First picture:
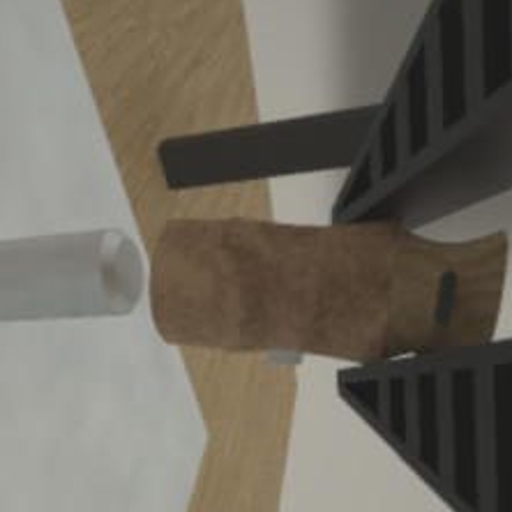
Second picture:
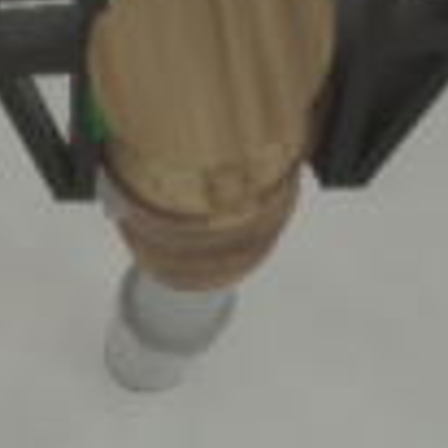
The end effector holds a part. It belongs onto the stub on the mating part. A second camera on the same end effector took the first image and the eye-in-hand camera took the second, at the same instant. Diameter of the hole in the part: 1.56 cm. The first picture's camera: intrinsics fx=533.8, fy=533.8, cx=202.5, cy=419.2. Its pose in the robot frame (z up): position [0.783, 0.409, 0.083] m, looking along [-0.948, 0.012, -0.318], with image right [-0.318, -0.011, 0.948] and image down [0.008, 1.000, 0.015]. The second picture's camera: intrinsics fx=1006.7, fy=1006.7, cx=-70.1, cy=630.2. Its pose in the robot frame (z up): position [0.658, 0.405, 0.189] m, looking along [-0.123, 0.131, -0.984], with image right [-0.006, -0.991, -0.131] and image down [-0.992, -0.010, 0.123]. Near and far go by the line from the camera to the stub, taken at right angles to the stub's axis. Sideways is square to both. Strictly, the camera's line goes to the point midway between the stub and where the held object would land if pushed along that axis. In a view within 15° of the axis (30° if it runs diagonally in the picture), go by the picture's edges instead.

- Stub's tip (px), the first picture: [130, 271]
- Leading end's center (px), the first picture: [174, 283]
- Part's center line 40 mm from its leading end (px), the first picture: [421, 298]
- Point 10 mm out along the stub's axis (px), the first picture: [183, 267]
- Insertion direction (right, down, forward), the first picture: [-0.95, -0.01, 0.32]
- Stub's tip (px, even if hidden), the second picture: [214, 226]
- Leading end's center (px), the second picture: [202, 209]
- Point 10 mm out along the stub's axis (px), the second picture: [225, 205]
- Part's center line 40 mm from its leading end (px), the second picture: [207, 87]
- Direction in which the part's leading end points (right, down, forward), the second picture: [0.25, -0.12, 0.96]
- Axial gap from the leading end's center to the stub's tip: 0.0085 m
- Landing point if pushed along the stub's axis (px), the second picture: [194, 227]
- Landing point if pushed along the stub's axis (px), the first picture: [130, 286]
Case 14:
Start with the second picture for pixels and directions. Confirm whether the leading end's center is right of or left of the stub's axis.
Left
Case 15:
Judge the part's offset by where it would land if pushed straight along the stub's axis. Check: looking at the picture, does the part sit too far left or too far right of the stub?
Too far left
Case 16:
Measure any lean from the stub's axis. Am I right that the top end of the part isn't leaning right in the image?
Yes
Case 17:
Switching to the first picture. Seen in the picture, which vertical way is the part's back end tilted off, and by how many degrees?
Down, 7°
